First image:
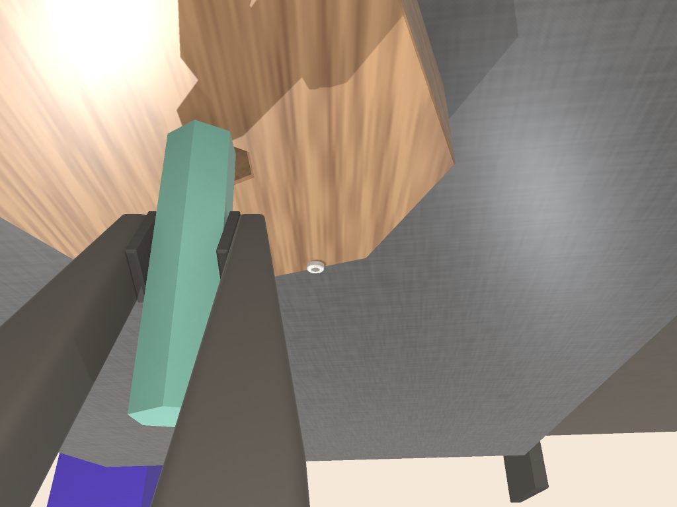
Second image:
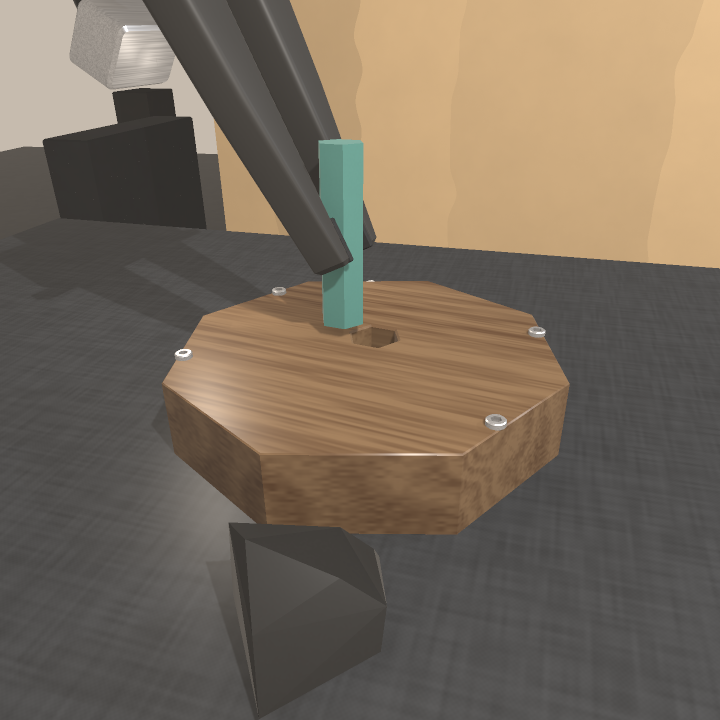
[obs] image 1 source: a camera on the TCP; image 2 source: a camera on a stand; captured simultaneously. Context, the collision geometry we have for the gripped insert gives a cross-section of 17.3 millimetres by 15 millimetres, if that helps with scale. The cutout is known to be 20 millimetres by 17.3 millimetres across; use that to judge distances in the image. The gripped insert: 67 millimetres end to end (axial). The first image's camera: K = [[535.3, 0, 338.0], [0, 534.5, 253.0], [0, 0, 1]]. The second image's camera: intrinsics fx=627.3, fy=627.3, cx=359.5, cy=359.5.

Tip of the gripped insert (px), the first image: (202, 144)
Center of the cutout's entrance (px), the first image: (217, 165)
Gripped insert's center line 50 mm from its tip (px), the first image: (184, 332)
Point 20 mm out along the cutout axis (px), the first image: (209, 226)
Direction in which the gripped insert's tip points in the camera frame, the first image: [-0.05, -0.86, 0.50]
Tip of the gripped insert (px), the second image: (342, 320)
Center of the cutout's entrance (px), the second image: (374, 335)
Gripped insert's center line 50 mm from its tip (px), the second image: (341, 191)
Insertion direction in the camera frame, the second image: [0.01, 0.89, 0.46]
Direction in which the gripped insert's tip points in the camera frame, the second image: [0.00, 0.90, 0.43]
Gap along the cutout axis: 4.4 mm
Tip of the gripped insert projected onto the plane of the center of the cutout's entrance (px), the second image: (342, 330)
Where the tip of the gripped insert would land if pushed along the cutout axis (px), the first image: (204, 131)

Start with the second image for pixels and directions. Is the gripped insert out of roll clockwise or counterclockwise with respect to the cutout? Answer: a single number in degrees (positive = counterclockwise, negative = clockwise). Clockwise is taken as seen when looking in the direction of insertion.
+0.4

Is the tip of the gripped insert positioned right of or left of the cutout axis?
Left

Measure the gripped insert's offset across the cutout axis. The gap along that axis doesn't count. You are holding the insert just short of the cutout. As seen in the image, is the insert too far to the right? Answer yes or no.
No

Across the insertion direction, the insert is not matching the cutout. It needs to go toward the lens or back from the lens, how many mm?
Toward the lens, 4.9 mm.

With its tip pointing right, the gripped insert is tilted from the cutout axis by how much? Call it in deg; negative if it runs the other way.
-0.9

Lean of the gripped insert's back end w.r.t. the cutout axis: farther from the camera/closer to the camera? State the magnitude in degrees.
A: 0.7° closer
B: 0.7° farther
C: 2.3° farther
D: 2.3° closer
C

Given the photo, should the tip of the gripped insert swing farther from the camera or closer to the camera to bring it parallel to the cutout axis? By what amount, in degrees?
Farther, 2.3°

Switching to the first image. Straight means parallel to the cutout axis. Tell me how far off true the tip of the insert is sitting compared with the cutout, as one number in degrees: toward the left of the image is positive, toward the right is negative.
2.3°

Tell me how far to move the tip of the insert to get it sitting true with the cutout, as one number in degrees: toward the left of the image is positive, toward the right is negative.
-2.3°

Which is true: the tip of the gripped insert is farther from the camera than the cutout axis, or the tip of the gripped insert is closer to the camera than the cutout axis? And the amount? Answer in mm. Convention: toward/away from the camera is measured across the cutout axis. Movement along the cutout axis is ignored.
Closer, 12.6 mm

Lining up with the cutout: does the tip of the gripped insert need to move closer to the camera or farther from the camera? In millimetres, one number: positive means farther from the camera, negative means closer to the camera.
+12.6
